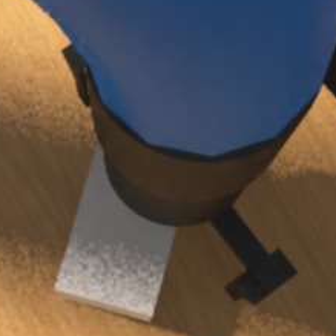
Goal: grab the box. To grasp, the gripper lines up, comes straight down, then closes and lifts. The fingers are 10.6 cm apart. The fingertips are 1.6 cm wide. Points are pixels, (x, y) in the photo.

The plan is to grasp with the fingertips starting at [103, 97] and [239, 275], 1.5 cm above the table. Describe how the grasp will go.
It slips out as the fingers close.
